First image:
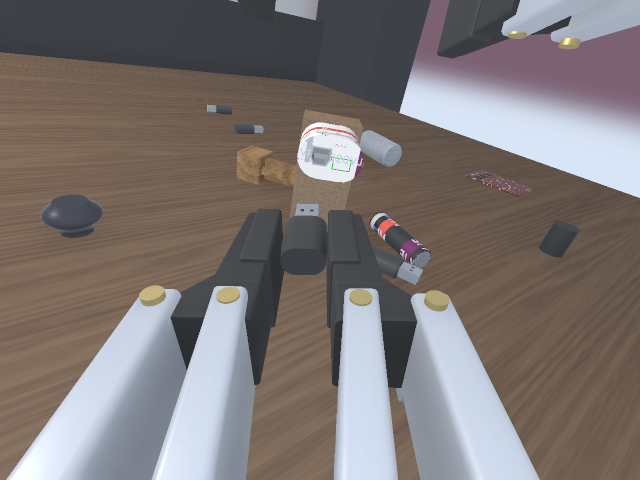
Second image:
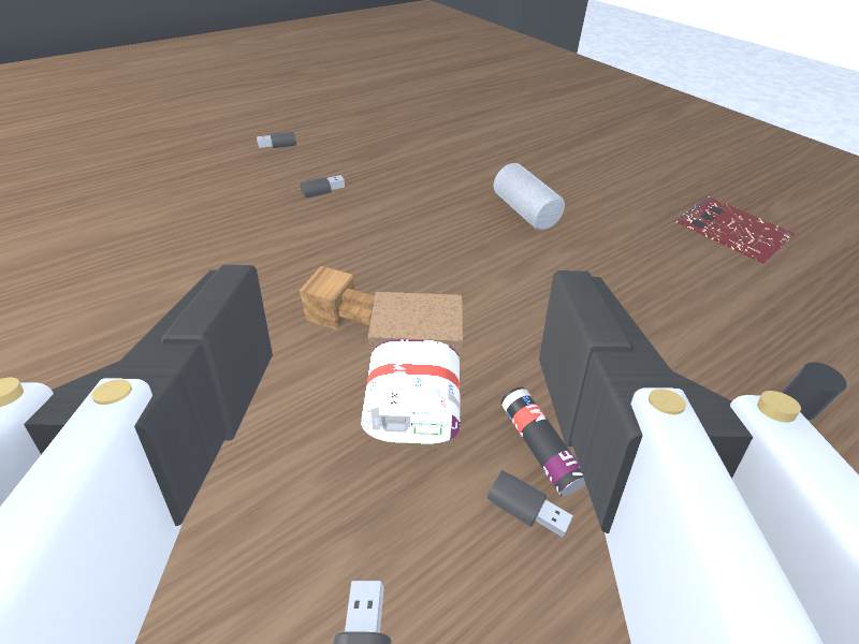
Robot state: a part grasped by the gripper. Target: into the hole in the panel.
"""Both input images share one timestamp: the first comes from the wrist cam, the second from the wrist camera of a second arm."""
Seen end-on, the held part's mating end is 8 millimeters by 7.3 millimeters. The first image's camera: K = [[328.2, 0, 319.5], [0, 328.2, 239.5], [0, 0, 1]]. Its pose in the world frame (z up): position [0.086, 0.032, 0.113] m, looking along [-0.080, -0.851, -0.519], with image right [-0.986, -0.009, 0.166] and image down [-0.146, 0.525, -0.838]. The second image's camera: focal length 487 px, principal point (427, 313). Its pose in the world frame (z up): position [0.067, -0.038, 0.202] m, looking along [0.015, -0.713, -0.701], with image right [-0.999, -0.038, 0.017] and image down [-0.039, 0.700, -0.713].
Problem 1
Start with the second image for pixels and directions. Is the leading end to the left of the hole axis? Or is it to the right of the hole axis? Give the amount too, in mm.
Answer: Left, 2.6 mm

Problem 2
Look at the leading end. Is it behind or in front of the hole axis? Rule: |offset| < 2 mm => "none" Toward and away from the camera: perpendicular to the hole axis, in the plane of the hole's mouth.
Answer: Behind

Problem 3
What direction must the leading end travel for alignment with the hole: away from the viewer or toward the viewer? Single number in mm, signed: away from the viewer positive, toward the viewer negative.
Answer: -8.1

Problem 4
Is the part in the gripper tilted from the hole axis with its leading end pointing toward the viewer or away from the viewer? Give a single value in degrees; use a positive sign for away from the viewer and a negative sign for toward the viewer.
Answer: 0

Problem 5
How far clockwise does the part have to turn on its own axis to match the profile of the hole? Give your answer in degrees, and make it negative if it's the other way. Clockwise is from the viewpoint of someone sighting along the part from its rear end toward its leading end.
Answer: 9

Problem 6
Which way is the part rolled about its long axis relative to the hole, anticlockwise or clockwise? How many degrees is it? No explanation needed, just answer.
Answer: Anticlockwise, 9°
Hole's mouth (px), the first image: (320, 156)
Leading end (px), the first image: (307, 212)
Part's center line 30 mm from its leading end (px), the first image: (303, 257)
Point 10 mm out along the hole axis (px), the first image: (320, 163)
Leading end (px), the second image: (369, 584)
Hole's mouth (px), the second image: (395, 423)
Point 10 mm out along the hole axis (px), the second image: (392, 451)
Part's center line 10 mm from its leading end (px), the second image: (364, 627)
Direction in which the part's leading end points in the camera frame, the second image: [0.04, -0.70, 0.71]
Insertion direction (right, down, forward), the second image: [0.04, -0.70, 0.71]
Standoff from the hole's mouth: 45.9 mm
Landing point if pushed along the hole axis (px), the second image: (385, 436)
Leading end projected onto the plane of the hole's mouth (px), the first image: (311, 170)

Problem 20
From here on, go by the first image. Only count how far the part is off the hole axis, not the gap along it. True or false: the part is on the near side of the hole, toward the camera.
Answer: False

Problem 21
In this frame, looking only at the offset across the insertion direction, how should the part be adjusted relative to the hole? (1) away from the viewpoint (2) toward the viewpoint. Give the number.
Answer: 2
